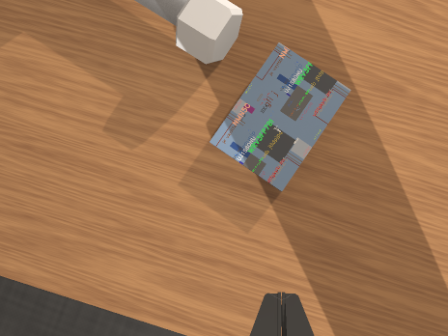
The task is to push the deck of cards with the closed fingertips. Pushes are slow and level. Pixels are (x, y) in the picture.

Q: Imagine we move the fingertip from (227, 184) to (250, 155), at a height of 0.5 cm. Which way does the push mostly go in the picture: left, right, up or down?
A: up

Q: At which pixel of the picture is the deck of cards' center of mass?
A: (280, 118)

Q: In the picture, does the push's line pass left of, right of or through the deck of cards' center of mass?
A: Through it

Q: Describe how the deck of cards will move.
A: It slides along with almost no turn.
